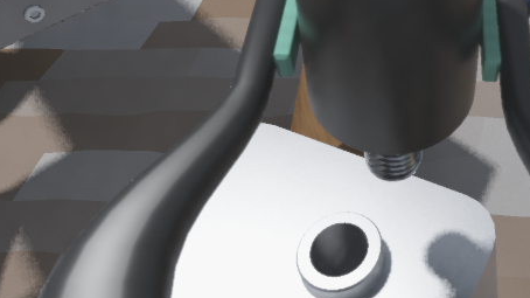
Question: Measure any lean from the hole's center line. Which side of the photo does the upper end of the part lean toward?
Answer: The right.
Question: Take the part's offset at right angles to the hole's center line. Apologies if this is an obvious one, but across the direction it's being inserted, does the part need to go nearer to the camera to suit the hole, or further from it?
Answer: nearer
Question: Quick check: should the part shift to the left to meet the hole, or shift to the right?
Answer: It should shift to the left.
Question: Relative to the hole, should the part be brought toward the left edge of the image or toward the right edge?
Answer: It should be brought toward the left edge.
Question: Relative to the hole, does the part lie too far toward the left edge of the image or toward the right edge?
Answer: It lies too far toward the right edge.
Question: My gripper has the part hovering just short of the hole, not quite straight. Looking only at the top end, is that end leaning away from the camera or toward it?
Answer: Toward the camera.
